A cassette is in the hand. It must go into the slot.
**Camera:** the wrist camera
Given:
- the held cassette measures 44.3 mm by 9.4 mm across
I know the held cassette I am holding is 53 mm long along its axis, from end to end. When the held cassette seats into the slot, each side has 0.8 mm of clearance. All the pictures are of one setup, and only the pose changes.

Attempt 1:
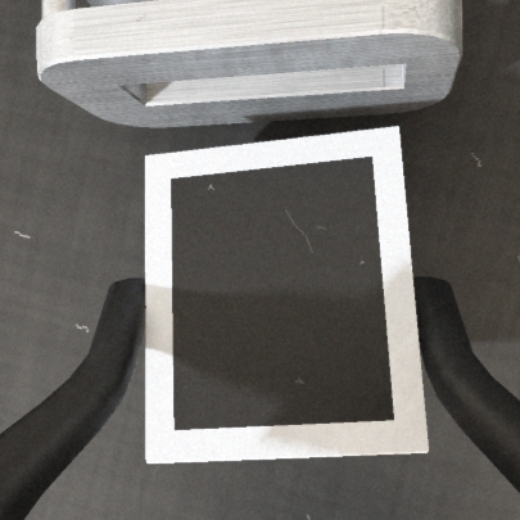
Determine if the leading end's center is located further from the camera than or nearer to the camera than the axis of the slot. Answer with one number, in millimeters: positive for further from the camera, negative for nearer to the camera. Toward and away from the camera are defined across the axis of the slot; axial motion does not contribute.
+6.9
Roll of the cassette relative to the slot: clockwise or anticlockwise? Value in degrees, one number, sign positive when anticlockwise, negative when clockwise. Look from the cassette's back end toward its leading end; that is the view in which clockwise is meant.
-2
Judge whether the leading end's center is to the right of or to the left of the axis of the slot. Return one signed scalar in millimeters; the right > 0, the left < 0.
+1.5
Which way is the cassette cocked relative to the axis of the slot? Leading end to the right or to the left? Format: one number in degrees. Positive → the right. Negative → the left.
-2

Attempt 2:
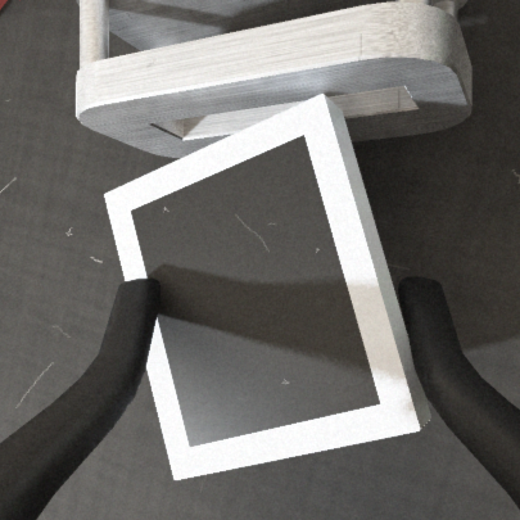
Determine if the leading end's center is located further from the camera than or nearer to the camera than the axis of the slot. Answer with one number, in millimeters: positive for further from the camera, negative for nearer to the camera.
+0.8
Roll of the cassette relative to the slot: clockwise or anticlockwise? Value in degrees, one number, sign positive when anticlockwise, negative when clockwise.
+1
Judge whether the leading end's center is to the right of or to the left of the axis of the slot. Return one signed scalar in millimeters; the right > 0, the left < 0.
-10.6
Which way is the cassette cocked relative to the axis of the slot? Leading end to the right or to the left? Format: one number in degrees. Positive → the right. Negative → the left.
-15

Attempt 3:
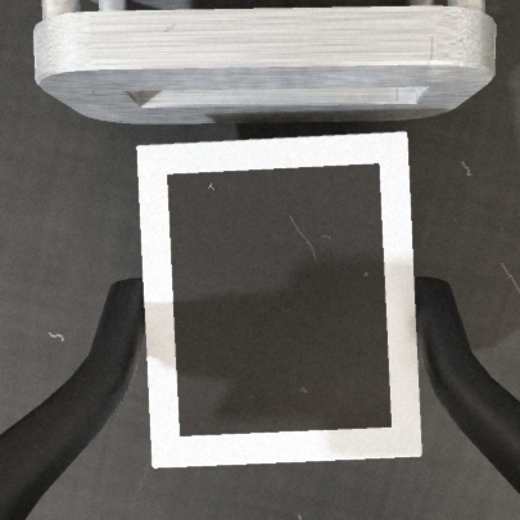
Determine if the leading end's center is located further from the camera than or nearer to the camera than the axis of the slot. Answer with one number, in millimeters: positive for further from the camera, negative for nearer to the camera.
+6.3
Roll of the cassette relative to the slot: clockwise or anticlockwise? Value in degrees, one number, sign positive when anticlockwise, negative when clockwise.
0
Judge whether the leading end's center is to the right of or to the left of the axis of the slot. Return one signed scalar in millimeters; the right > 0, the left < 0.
-1.2
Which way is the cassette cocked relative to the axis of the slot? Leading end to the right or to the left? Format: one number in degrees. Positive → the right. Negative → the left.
-2

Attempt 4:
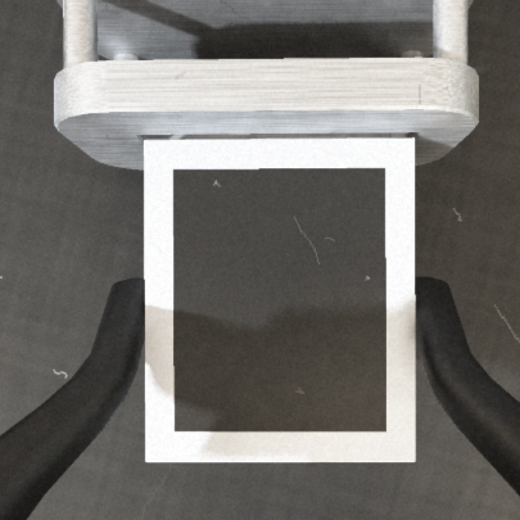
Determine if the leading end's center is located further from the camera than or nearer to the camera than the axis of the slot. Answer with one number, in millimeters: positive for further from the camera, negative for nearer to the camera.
0.0
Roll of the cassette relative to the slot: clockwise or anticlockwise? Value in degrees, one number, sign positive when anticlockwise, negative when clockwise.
0
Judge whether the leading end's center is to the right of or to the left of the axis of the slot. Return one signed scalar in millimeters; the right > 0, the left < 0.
0.0
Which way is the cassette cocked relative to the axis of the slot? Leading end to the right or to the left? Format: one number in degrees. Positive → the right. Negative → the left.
0

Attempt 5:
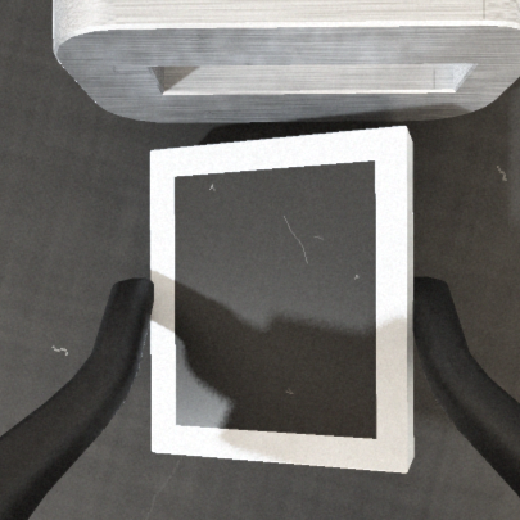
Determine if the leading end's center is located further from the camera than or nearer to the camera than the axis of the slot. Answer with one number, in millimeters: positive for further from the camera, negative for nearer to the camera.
+12.9
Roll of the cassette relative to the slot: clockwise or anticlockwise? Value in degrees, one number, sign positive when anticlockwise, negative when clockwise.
+18
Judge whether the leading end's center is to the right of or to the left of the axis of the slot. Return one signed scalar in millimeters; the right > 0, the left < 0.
-5.2
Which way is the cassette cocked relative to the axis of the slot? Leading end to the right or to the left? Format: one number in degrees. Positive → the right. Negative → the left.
0

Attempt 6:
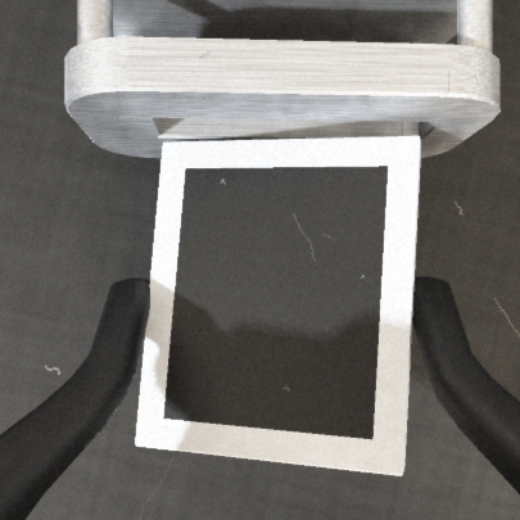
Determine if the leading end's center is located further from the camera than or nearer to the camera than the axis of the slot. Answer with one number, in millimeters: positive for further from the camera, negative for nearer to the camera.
+4.9
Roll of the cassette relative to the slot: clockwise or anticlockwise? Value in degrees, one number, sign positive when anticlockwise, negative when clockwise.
+18
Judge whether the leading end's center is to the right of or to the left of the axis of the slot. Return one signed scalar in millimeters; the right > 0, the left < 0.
-0.6
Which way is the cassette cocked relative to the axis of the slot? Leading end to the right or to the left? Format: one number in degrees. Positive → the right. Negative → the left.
+4
